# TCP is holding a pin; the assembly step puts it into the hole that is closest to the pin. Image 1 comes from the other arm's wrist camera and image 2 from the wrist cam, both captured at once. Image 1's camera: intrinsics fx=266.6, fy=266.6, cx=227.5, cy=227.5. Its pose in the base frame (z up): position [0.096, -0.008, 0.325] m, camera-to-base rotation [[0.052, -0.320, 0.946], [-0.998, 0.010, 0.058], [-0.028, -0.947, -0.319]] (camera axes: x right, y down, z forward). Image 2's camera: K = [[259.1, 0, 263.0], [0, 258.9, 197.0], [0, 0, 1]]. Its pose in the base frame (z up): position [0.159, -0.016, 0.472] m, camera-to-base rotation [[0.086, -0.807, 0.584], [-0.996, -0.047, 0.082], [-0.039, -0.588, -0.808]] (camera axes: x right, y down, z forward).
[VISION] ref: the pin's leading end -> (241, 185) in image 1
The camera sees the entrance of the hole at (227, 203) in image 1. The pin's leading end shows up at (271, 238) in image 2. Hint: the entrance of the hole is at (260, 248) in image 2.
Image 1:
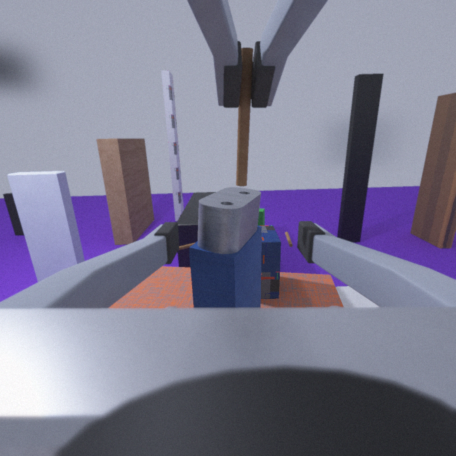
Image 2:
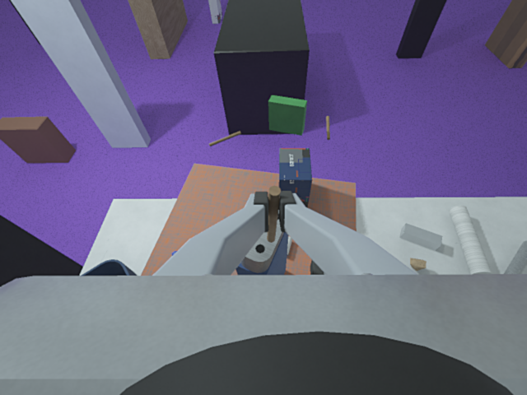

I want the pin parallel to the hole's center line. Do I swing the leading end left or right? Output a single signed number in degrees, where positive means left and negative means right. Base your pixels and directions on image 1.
3
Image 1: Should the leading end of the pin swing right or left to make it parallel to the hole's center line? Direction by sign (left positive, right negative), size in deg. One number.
3
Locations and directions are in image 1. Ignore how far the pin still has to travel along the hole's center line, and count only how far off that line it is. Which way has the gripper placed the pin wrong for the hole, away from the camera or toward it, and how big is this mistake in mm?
Away from the camera, 4.3 mm.
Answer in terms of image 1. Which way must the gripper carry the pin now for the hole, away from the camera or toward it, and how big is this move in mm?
Toward the camera, 4.3 mm.
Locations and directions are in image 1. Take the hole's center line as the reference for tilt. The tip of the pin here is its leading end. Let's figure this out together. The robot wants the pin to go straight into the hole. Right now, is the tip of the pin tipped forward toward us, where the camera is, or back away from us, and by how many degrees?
Back away from us, 2 degrees.
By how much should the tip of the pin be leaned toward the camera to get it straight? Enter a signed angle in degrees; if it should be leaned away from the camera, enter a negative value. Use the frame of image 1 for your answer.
2°
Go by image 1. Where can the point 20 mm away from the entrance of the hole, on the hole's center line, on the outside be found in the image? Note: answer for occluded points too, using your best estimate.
(229, 167)
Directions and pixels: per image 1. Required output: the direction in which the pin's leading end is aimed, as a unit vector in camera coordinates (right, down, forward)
[-0.02, 0.92, 0.39]
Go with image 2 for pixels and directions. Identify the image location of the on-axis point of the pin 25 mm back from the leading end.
(272, 223)
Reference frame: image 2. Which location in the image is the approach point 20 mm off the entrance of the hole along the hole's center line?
(261, 237)
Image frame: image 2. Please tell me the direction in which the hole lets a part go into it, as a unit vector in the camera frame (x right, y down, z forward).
[-0.05, 0.55, 0.83]
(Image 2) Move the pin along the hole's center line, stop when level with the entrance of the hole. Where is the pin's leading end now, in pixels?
(270, 244)
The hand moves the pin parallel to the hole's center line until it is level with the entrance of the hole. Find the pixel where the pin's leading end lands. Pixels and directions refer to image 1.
(239, 202)
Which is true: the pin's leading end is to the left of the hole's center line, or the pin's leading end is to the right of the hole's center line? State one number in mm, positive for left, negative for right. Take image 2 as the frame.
-6.9
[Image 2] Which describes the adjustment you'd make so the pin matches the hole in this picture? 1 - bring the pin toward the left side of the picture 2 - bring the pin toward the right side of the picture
1
